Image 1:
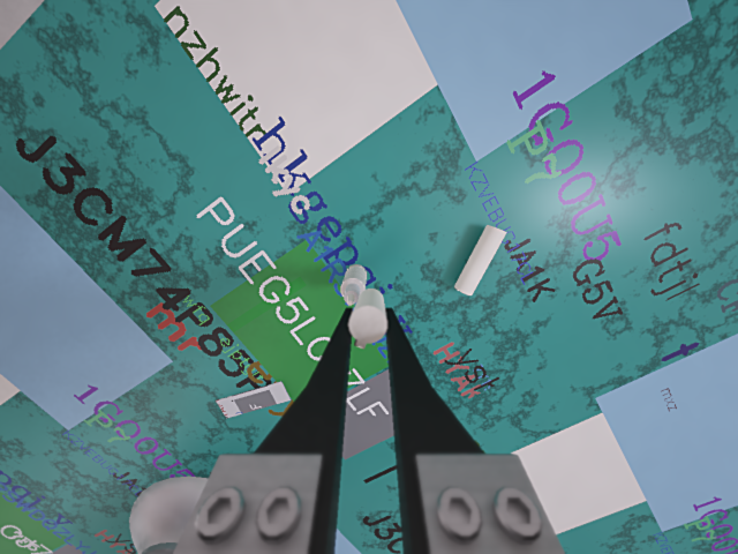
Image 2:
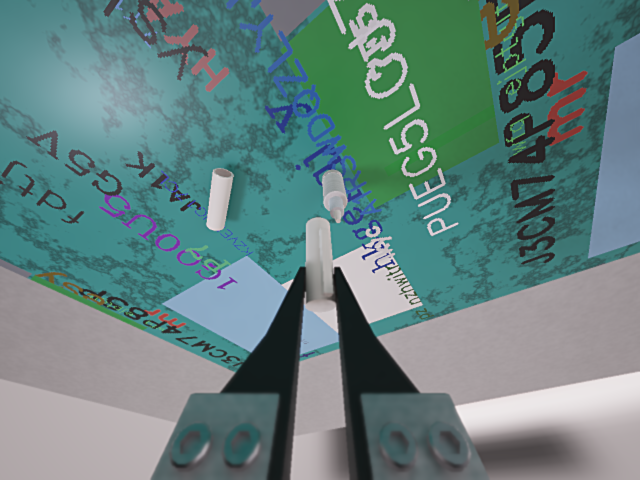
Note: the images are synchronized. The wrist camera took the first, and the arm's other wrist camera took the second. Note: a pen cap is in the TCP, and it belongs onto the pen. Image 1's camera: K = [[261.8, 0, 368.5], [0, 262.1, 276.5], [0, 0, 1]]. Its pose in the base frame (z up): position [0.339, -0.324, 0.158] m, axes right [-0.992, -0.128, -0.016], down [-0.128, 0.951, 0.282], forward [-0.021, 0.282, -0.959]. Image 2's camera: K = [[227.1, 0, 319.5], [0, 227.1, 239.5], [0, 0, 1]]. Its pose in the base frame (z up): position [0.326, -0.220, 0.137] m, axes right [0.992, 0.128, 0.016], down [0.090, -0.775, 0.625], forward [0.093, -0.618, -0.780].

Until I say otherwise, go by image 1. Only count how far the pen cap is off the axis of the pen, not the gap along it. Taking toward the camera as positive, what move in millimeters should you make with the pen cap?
-2.9 mm

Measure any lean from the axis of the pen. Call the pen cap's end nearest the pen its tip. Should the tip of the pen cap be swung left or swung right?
It should be swung left.

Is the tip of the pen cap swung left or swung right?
It's swung right.

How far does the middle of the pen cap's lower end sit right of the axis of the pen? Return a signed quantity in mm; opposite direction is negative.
9.4

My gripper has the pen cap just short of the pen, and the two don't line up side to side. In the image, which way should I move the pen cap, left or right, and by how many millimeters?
Left, 9.4 mm

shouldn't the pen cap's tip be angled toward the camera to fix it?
yes
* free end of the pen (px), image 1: (349, 303)
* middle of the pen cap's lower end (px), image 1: (371, 300)
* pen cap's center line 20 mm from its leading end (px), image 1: (369, 310)
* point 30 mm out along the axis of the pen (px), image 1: (342, 336)
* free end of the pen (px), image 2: (338, 220)
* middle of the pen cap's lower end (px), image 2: (317, 225)
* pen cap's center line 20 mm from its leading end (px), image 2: (319, 260)
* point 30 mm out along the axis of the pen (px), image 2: (344, 266)
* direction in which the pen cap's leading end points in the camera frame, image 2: [-0.03, -0.77, 0.64]
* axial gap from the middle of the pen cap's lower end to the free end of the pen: 1.2 mm
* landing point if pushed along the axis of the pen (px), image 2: (317, 224)
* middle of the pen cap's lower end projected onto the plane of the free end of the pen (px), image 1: (371, 299)
